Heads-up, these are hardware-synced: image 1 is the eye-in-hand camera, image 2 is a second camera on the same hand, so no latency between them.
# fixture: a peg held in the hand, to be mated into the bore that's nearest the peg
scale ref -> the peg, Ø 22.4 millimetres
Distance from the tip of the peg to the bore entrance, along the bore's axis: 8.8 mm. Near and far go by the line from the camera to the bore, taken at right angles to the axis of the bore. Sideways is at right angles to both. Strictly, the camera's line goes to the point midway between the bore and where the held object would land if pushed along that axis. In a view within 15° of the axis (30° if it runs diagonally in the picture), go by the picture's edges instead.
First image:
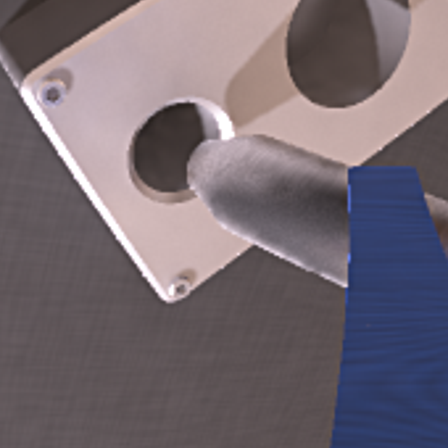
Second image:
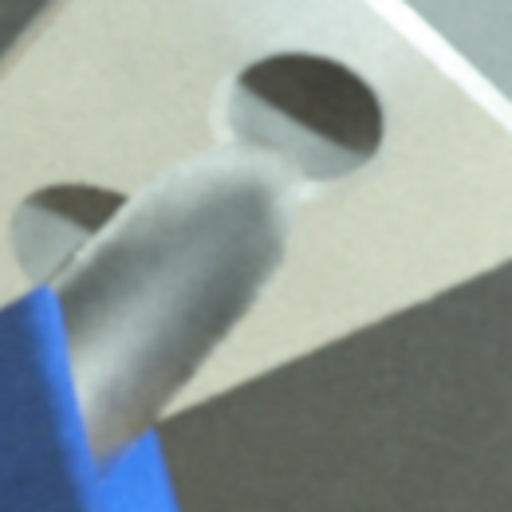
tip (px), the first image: [205, 165]
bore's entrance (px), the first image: [181, 151]
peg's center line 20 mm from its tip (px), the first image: [273, 194]
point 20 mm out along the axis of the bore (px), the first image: [220, 188]
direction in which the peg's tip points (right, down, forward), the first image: [-0.80, -0.30, 0.52]
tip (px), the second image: [268, 166]
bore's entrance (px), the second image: [298, 127]
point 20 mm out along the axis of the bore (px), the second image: [257, 215]
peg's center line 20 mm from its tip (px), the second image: [185, 259]
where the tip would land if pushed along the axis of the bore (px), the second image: [286, 129]
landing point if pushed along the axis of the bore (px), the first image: [189, 150]

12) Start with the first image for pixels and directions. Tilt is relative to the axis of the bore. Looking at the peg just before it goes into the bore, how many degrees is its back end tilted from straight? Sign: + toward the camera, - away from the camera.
-12.0°

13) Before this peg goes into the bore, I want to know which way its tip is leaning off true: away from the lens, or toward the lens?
Toward the lens

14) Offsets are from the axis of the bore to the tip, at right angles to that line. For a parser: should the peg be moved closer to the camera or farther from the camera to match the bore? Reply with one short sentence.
It should be moved closer to the camera.

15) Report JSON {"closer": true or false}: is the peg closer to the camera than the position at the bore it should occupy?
{"closer": false}

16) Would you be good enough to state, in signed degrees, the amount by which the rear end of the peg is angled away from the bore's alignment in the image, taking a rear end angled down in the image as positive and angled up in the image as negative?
-14.9°

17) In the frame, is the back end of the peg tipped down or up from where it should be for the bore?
up

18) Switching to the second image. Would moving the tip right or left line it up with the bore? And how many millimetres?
right, 1.5 mm
